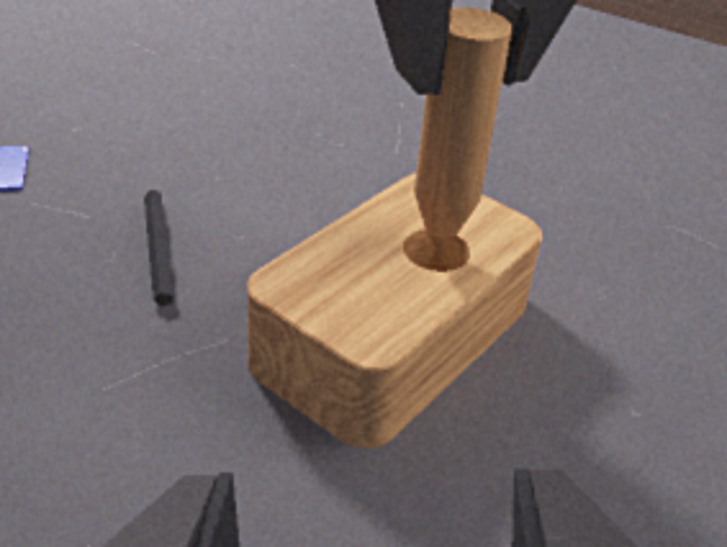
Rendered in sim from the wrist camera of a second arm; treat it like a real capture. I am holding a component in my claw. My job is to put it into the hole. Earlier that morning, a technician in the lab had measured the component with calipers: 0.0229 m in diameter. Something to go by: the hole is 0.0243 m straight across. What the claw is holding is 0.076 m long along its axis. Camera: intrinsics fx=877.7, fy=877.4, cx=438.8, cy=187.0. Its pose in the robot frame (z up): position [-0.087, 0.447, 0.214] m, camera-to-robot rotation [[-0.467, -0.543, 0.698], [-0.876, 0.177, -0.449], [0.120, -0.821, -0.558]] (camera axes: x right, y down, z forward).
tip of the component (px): [442, 225]
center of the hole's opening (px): [436, 249]
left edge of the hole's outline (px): [403, 244]
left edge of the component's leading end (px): [424, 223]
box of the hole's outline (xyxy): [402, 228, 470, 271]
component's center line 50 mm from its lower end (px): [461, 99]
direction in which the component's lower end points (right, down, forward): [-0.12, 0.82, 0.56]
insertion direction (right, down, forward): [-0.12, 0.82, 0.56]
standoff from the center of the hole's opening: 11.1 mm
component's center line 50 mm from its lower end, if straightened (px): [462, 99]
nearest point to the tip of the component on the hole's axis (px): [440, 224]
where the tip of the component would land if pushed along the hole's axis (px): [438, 250]
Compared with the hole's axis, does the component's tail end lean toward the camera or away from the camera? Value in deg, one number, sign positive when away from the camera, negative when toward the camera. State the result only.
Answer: 0
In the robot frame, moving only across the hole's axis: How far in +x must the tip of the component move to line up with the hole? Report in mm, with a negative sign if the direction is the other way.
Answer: 0.9
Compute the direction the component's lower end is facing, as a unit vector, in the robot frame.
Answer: [0.00, 0.00, -1.00]
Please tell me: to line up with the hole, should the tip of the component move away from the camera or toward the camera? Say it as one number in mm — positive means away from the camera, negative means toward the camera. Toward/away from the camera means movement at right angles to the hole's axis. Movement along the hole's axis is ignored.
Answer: 0.6
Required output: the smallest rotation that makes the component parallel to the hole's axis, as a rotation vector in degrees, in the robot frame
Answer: [0, 0, 0]
